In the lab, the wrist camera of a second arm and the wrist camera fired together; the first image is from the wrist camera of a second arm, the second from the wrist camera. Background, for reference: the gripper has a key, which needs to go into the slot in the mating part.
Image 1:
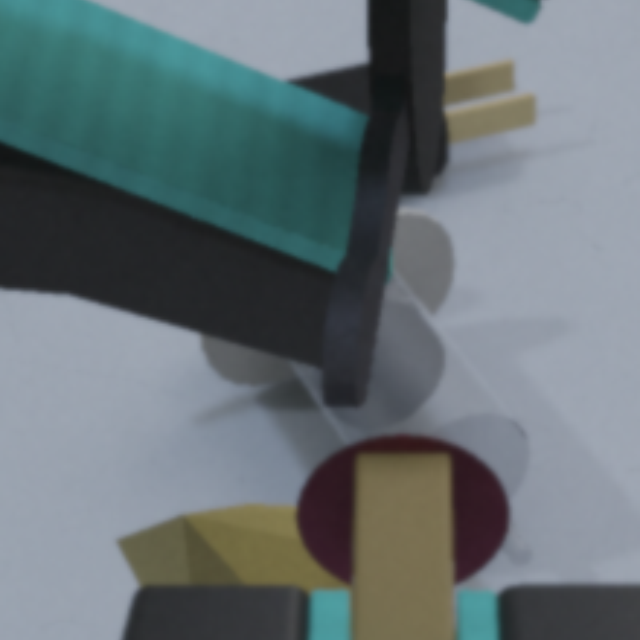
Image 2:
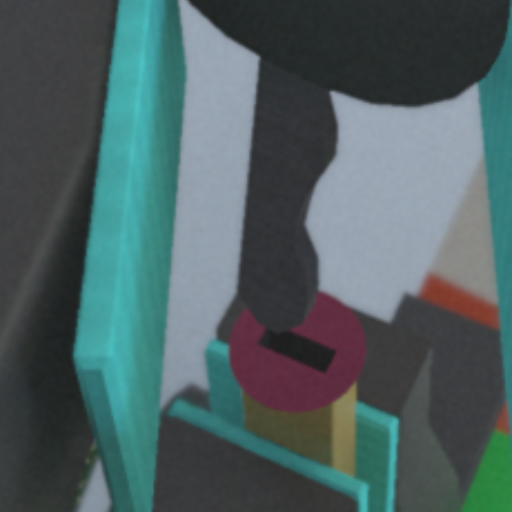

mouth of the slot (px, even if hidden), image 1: [403, 518]
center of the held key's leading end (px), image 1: [339, 395]
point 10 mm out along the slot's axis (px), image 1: [402, 411]
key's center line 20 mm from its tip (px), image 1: [374, 203]
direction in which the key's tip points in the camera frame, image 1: [-0.11, 0.75, -0.65]
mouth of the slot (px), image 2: [297, 347]
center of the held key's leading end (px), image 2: [274, 318]
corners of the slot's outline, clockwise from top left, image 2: [269, 321], [337, 350], [325, 374], [256, 344]
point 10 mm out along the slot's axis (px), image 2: [294, 290]
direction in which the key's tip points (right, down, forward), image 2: [-0.10, 0.75, 0.66]
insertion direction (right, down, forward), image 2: [0.00, 0.71, 0.71]
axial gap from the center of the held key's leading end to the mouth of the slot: 11.5 mm
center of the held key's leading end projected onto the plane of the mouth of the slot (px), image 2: [278, 384]
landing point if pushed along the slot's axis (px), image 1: [335, 517]

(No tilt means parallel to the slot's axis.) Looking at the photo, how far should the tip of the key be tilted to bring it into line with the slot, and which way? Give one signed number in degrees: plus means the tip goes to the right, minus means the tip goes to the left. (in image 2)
6°

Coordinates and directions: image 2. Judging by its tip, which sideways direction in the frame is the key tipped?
Left

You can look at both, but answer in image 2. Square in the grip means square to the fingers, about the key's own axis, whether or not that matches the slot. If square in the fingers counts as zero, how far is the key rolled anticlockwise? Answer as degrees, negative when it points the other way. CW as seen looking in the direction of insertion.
-28

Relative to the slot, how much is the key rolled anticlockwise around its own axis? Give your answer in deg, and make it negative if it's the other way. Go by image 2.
-3

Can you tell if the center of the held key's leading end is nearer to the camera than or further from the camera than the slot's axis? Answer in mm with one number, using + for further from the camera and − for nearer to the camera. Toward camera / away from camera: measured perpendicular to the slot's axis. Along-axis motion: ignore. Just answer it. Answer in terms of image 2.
-3.5

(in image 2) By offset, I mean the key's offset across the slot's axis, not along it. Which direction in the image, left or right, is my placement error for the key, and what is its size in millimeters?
Left, 1.9 mm

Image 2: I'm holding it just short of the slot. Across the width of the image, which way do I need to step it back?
To the right.

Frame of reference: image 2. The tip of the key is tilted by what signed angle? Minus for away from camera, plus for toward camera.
+3°

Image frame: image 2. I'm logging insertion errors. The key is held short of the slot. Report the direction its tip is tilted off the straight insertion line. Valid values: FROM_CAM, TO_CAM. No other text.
TO_CAM
